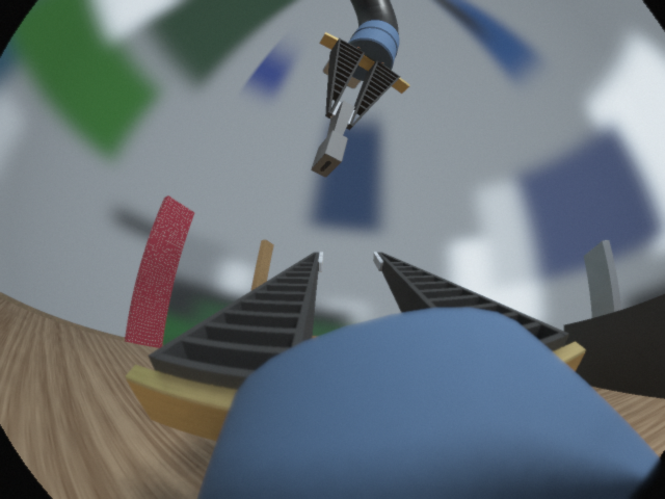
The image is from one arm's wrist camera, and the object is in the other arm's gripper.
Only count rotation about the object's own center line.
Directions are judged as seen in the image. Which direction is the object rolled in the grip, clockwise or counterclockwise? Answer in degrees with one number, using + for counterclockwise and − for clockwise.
-2

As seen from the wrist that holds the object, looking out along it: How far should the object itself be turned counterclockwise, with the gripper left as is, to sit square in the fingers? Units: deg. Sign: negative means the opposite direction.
-2

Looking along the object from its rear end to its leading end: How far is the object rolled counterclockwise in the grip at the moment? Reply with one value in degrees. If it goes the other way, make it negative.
2

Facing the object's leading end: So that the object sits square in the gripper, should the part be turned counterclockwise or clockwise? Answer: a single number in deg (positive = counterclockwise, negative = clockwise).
2
